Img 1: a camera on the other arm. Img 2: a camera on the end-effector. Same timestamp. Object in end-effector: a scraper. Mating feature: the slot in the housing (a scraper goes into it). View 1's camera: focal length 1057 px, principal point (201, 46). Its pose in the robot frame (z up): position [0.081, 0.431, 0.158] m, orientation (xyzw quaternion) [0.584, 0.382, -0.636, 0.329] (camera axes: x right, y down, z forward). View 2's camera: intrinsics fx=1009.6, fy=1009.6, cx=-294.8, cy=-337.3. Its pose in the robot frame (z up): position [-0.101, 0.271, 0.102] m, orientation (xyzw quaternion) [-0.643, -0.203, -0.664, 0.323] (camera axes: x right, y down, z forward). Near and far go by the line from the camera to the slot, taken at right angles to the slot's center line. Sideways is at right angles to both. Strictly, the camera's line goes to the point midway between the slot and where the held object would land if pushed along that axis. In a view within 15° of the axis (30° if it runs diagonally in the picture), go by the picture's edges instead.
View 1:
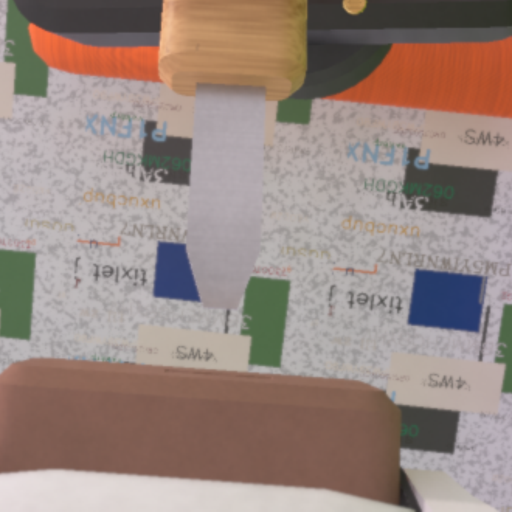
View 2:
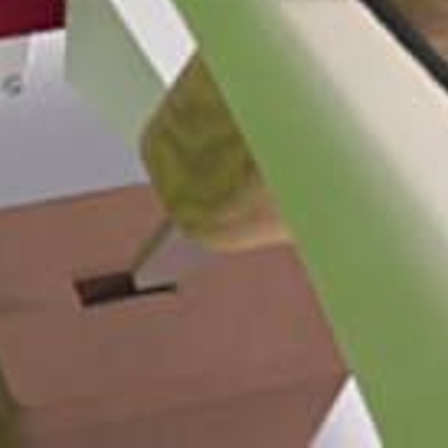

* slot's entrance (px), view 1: (218, 374)
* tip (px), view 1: (220, 308)
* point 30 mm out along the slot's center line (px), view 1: (233, 137)
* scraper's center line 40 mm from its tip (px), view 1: (233, 35)
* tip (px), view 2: (152, 283)
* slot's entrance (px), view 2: (121, 282)
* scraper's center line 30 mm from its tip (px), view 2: (240, 184)
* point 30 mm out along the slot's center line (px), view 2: (165, 139)
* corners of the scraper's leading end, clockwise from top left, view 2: (134, 283), (168, 276), (171, 283), (137, 289)
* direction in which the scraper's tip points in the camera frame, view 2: [0.00, 0.75, 0.67]
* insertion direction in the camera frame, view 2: [0.04, 0.86, 0.51]
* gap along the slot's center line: 8.0 mm
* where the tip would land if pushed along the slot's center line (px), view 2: (141, 318)
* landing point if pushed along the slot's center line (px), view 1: (216, 372)
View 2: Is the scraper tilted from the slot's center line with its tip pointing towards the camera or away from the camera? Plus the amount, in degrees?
away, 8°
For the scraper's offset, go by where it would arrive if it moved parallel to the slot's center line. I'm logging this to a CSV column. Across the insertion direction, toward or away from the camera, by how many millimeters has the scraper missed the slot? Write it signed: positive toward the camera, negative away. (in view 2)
3.0
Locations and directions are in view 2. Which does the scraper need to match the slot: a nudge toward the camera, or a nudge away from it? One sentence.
It needs a nudge away from the camera.
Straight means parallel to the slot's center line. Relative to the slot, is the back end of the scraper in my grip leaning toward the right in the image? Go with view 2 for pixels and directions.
Yes
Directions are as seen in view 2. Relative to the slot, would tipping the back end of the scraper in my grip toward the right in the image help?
No
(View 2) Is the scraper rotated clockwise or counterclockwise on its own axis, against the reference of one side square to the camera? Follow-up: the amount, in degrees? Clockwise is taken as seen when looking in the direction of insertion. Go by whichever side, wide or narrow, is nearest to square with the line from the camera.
clockwise, 28°
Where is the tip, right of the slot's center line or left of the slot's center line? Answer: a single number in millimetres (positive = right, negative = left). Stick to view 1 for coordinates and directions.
-0.4
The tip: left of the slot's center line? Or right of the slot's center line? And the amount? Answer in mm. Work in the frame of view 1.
left, 0.4 mm
